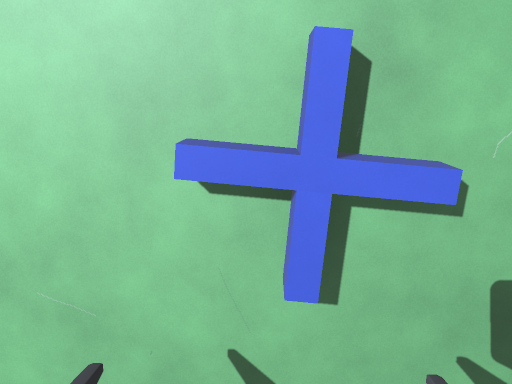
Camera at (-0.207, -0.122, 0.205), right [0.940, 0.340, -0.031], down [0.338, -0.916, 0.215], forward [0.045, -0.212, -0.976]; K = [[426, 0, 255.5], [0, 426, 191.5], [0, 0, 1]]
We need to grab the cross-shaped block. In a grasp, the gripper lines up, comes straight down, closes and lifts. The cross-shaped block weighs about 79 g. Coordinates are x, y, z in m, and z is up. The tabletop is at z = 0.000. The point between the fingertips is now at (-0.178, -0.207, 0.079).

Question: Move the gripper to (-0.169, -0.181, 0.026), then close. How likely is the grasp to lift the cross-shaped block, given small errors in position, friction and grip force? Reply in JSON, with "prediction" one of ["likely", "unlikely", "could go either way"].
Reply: {"prediction": "could go either way"}

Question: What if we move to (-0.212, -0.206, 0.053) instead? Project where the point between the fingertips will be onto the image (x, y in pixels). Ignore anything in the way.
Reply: (183, 301)
